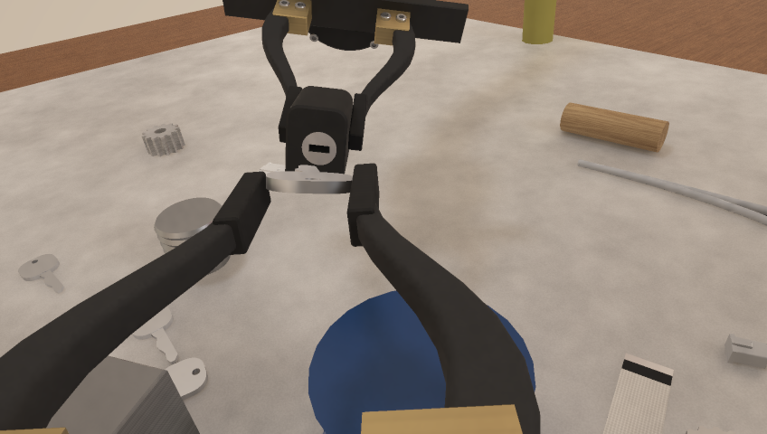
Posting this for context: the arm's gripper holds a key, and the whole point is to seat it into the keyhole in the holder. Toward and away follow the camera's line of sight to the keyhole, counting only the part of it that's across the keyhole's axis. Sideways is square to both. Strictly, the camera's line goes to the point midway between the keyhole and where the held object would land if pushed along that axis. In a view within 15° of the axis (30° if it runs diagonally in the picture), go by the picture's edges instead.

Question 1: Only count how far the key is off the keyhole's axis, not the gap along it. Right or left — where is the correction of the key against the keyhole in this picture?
Right

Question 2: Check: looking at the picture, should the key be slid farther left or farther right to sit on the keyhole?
Farther right

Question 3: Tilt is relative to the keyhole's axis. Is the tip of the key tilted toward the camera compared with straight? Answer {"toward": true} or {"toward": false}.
{"toward": false}

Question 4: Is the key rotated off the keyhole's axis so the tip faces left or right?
Left

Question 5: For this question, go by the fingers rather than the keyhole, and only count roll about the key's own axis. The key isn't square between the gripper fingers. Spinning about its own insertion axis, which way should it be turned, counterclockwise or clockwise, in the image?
counterclockwise

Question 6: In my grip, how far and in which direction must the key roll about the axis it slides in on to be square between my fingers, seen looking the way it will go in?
7° counterclockwise

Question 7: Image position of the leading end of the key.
(304,168)

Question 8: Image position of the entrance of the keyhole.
(319,148)

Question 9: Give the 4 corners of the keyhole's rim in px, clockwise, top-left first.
(308,144), (329,146), (329,153), (308,151)

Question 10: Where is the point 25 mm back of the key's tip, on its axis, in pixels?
(308,176)

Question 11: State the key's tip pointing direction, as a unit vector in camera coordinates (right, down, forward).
[-0.20, -0.19, 0.96]

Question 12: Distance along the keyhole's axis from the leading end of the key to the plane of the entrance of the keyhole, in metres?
0.0222 m

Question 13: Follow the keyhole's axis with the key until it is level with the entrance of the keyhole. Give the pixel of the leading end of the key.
(313,145)

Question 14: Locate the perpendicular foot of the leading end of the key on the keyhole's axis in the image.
(311,171)

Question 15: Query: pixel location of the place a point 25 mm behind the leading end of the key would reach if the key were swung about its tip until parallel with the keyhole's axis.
(291,200)
